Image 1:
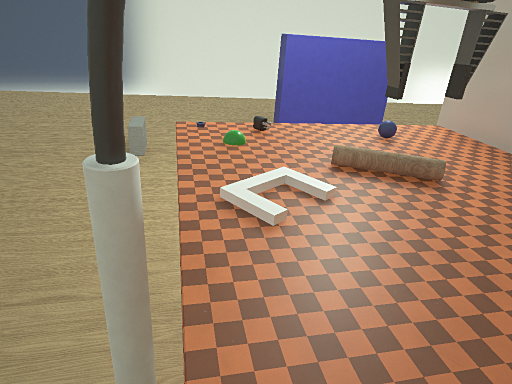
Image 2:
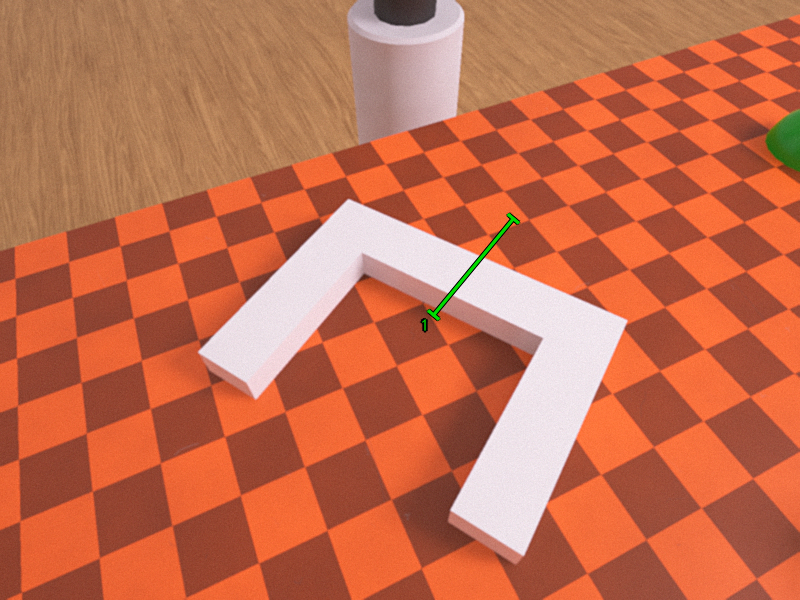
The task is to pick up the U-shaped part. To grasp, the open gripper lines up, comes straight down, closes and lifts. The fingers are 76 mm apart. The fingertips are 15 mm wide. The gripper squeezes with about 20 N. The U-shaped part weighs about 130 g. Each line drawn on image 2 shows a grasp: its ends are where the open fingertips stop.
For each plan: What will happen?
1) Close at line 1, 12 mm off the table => It's held firmly, and lifts cleanly.
